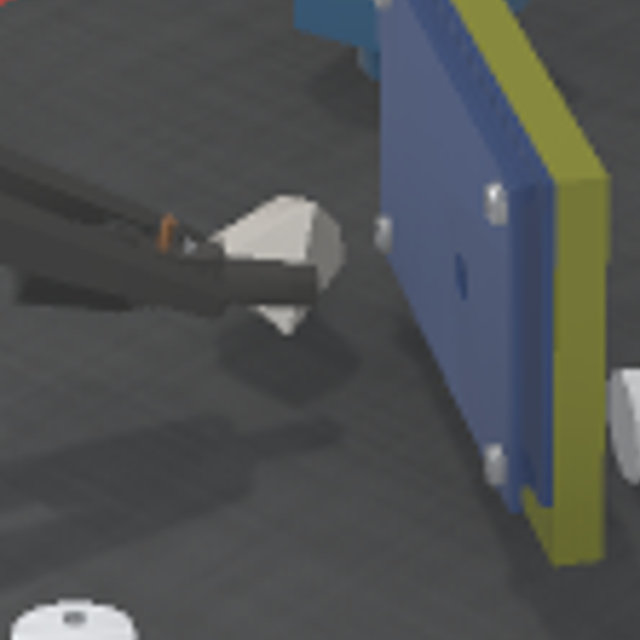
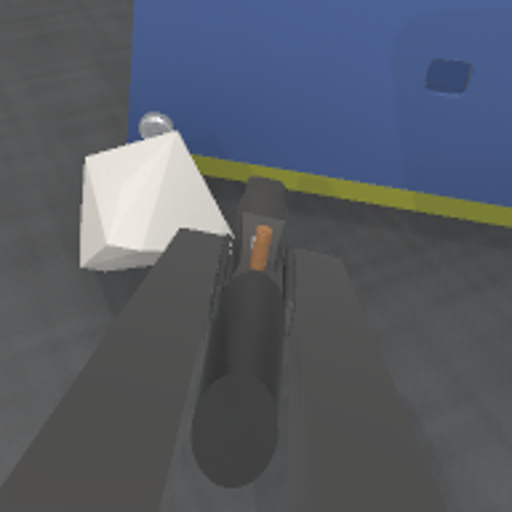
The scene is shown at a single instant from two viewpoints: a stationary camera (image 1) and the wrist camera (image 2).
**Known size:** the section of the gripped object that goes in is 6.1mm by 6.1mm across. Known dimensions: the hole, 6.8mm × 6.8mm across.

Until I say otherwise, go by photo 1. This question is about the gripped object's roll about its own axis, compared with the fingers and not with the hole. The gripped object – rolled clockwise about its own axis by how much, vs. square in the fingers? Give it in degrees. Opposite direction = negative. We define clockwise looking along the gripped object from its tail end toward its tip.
1

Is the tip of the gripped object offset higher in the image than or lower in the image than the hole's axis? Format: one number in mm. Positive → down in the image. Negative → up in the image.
-1

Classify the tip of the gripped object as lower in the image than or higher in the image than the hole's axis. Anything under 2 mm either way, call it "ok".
ok

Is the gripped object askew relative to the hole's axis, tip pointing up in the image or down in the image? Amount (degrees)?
Down, 12°

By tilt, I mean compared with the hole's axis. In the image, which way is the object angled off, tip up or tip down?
Tip down

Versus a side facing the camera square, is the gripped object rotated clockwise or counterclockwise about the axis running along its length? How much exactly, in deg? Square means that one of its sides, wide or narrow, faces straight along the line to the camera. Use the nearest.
Unclear from this view: probably between 53° clockwise and 20° counterclockwise. A closer look or another angle would help.

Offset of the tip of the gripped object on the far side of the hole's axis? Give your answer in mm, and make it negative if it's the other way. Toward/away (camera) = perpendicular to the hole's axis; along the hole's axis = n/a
32

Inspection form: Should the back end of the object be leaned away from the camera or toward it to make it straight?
The back end should be leaned 6° away from the camera.
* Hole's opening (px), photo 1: (461, 276)
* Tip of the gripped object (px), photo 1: (314, 287)
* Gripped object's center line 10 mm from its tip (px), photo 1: (257, 282)
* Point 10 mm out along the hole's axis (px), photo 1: (400, 284)
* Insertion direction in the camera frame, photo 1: [0.98, -0.11, 0.15]
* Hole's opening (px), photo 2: (448, 77)
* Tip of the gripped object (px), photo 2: (264, 193)
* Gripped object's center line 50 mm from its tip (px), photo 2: (234, 428)
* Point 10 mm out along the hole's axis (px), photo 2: (455, 114)
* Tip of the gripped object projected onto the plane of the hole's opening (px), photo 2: (271, 124)
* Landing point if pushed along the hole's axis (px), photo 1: (418, 273)
